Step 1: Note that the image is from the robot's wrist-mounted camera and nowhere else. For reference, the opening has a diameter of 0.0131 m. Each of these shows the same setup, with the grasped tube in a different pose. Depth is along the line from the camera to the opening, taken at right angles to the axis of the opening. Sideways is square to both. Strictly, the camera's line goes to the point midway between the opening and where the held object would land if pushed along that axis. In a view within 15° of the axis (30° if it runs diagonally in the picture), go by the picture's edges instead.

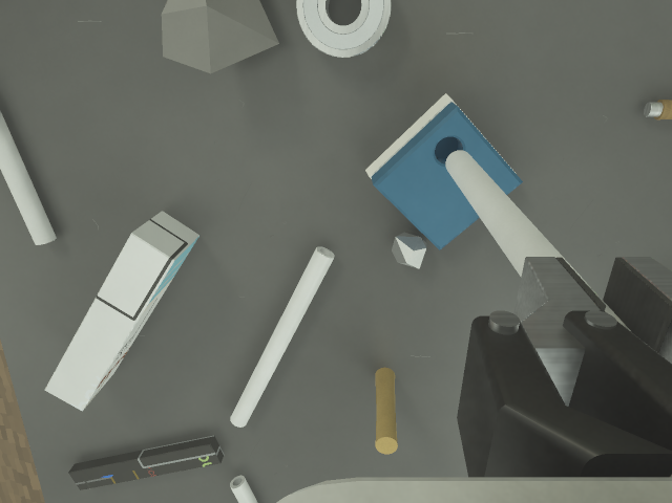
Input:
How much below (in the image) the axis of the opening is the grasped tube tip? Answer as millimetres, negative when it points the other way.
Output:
0
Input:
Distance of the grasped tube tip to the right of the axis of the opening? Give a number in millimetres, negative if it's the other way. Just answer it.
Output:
0
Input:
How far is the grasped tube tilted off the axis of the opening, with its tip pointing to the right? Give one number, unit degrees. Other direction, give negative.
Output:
0
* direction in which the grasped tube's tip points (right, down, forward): [0.00, -0.46, 0.89]

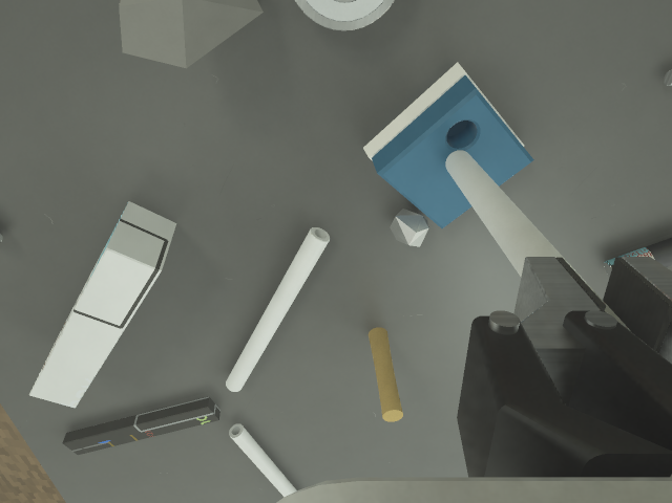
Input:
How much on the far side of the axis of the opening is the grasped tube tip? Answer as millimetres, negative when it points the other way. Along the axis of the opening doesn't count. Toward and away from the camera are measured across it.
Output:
9
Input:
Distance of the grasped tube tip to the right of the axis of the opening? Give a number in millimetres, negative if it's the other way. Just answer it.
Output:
-7
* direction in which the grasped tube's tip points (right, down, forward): [0.00, -0.46, 0.89]

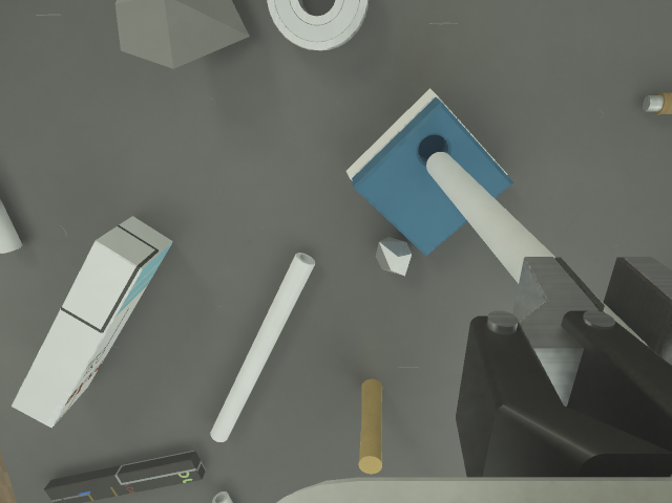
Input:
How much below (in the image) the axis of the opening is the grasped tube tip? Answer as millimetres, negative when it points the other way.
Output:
5
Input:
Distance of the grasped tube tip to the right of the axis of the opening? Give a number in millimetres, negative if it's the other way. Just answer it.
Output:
2
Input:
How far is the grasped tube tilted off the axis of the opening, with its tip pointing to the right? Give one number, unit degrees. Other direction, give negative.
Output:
-4
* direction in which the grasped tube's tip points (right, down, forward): [-0.07, -0.46, 0.89]

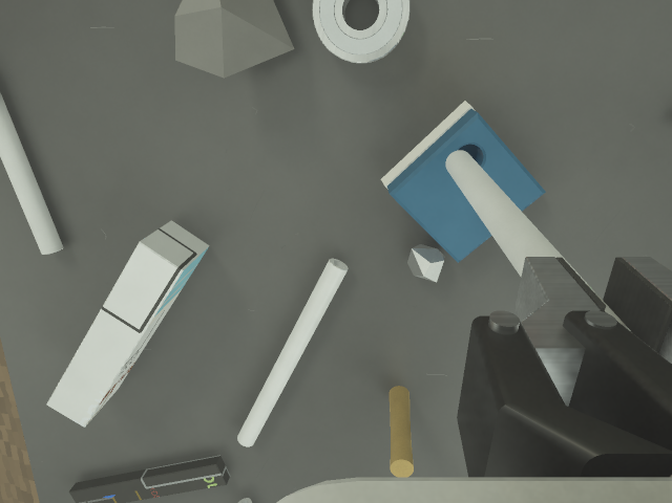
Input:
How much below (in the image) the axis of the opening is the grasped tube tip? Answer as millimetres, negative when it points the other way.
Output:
-1
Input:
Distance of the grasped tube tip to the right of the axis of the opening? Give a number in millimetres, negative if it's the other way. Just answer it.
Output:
-7
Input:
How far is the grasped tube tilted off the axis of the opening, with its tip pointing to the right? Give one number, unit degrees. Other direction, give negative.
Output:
-1
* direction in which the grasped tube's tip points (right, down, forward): [0.00, -0.46, 0.89]

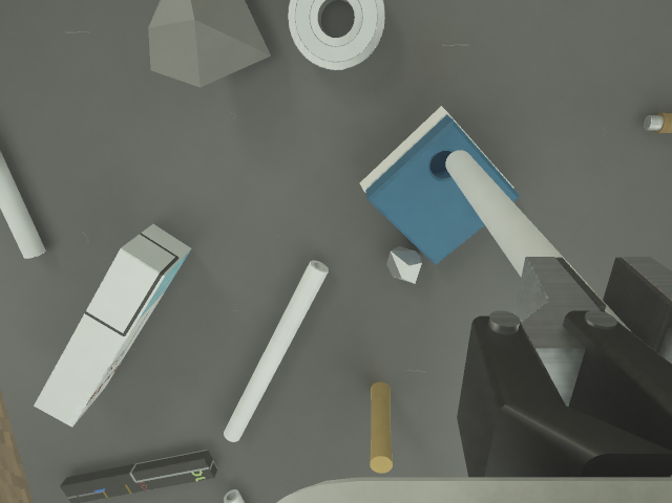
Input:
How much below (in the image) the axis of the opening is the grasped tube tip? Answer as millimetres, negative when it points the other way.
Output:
-4
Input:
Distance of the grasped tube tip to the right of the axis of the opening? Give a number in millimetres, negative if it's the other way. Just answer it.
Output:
3
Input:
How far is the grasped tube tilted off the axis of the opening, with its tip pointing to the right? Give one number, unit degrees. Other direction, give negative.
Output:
0
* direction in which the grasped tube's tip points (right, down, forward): [0.00, -0.46, 0.89]

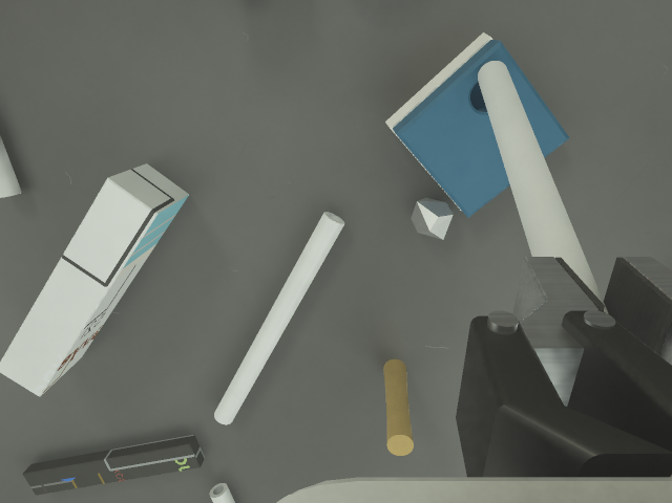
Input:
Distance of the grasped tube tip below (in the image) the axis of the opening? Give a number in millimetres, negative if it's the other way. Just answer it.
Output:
-8
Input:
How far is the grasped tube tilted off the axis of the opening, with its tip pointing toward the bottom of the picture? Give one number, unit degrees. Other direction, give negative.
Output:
-21
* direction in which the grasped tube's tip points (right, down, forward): [0.06, -0.72, 0.69]

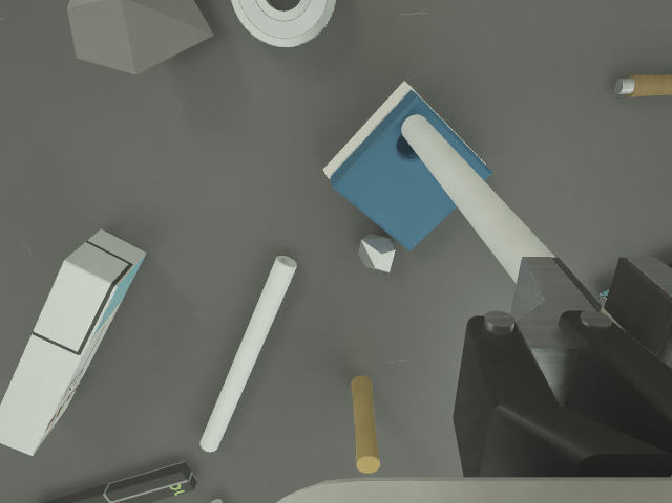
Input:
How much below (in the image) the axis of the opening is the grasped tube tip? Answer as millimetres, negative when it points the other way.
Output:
-8
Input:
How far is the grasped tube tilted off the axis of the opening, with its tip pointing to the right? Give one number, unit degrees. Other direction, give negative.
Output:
-4
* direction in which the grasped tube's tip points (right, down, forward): [-0.17, -0.57, 0.80]

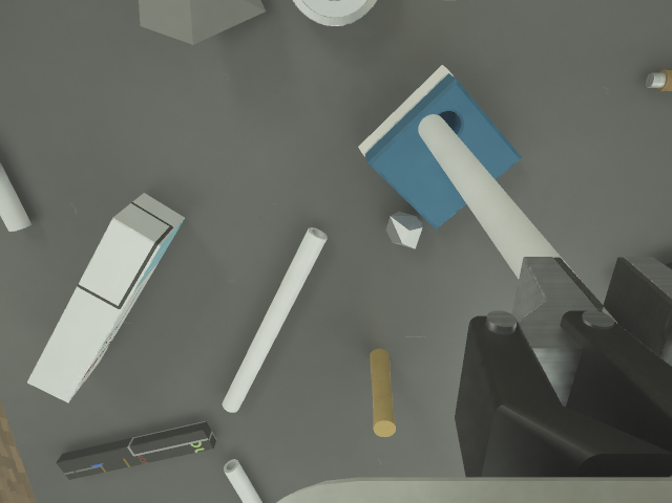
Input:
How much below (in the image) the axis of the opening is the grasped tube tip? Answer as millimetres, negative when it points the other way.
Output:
-4
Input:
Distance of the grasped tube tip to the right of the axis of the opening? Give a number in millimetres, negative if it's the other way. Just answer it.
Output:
-11
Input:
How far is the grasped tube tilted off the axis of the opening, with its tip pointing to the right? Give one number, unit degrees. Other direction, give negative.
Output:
-4
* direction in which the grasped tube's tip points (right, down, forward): [-0.11, -0.57, 0.81]
